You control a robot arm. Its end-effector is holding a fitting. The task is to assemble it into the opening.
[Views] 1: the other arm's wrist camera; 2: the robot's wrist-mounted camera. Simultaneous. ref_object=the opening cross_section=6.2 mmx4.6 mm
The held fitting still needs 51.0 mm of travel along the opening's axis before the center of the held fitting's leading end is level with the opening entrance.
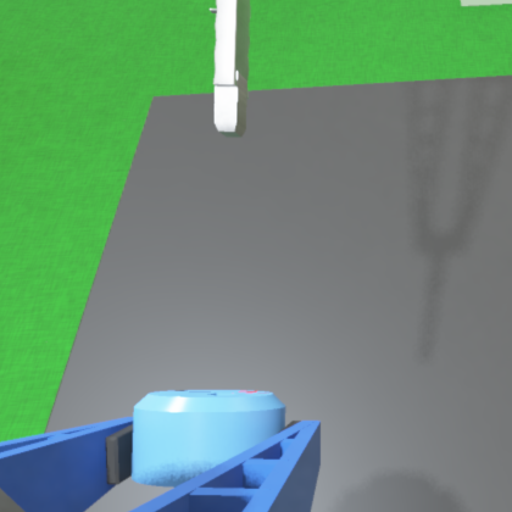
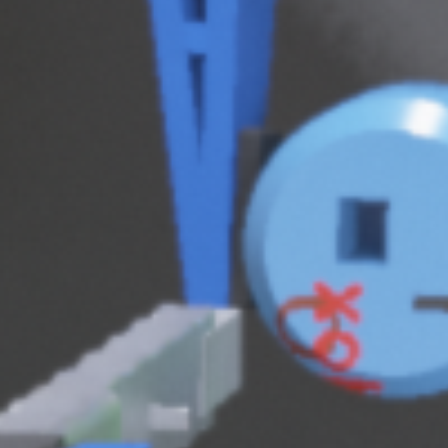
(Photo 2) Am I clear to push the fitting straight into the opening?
Yes. It's lined up and straight, so guide it straight in.
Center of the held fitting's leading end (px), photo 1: [230, 134]
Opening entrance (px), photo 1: [222, 394]
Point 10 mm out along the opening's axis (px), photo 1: [224, 343]
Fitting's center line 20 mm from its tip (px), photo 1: [233, 33]
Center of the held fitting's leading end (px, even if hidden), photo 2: [216, 343]
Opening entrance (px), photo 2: [362, 231]
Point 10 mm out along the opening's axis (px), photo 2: [338, 250]
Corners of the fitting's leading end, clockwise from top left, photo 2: [196, 314], [237, 316], [236, 372], [194, 370]
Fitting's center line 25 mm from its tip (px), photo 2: [116, 418]
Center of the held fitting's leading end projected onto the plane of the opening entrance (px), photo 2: [362, 232]
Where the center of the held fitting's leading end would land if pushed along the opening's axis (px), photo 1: [222, 394]
